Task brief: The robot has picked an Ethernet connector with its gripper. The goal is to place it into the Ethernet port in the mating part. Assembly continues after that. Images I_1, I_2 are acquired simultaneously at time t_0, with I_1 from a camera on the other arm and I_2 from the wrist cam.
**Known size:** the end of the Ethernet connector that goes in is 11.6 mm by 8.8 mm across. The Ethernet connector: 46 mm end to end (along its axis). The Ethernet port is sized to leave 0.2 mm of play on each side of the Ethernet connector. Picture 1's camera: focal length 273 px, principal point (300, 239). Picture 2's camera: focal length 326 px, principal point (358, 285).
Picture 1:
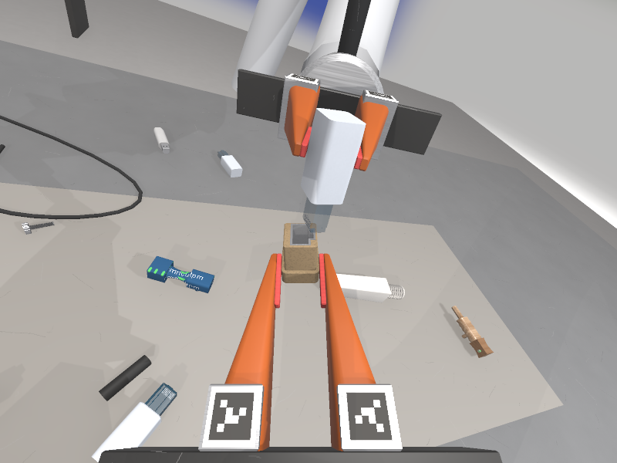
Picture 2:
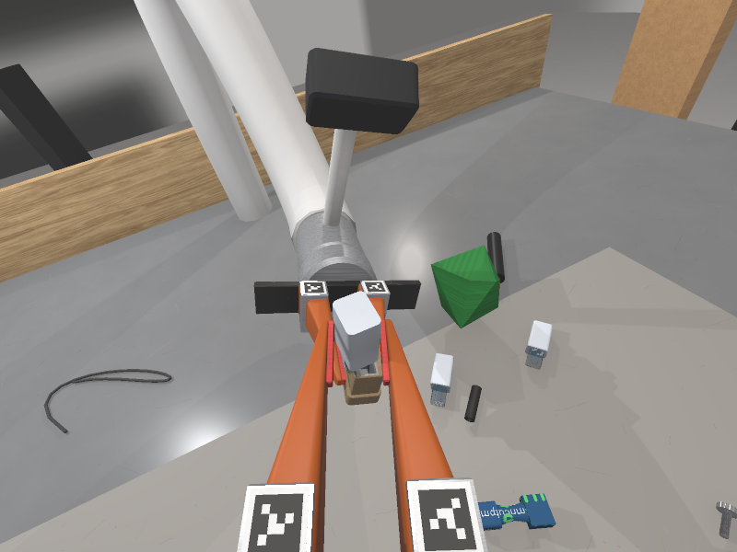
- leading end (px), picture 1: (313, 225)
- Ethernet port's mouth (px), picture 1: (300, 234)
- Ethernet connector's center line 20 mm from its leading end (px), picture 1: (323, 183)
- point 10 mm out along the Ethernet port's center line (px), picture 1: (300, 216)
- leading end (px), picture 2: (357, 365)
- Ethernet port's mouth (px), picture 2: (367, 363)
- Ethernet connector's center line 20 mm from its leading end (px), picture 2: (357, 345)
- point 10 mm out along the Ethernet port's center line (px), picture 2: (370, 350)
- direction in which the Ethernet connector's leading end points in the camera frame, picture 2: [0.01, 0.62, 0.79]
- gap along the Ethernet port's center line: 3 mm
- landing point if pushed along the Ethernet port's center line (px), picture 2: (356, 368)
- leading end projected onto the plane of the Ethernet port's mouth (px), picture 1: (313, 229)

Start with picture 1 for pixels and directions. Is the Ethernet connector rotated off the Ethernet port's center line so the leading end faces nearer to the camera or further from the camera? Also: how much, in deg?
8.1 degrees nearer

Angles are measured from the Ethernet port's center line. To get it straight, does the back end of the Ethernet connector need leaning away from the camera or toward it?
Toward the camera

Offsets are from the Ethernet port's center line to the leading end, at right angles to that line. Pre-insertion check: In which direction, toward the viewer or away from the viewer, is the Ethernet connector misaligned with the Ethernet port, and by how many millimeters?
Away from the viewer, 3 mm

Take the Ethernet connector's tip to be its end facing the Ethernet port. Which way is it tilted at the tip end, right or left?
left

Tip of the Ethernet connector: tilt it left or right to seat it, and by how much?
Right by 9.9°

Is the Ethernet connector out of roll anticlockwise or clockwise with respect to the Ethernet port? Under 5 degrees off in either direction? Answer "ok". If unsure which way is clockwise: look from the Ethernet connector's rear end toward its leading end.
anticlockwise

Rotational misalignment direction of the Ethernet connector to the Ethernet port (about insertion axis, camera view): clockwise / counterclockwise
counterclockwise

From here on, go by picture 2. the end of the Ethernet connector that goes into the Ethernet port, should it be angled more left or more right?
left

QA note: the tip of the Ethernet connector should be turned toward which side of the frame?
Left
